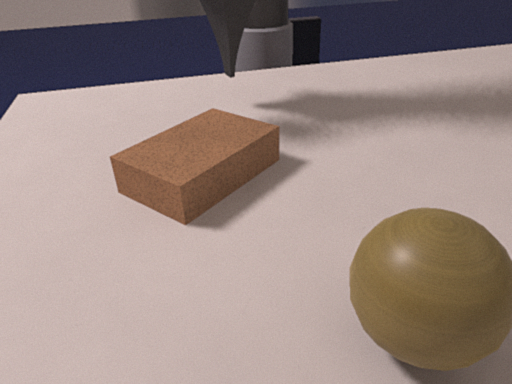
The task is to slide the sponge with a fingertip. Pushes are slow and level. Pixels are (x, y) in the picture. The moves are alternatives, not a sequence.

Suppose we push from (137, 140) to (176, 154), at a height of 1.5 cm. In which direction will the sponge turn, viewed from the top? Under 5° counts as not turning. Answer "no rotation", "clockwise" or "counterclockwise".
counterclockwise

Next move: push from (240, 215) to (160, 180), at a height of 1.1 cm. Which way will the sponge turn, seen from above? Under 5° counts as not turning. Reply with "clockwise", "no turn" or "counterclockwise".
clockwise

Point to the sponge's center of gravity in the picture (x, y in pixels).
(201, 158)

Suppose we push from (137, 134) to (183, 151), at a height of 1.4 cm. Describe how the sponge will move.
It slides along with almost no turn.

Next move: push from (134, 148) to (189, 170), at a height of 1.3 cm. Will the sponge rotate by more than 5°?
Yes

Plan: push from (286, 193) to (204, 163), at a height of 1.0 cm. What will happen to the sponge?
It slides along with almost no turn.

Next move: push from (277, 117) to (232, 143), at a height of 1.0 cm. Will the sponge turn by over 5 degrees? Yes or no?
No

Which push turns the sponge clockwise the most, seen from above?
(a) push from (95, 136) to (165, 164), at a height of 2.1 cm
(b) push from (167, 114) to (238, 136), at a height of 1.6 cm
(b)

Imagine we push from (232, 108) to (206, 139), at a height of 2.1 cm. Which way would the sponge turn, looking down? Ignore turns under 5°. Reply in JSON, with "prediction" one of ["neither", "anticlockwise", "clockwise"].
{"prediction": "neither"}
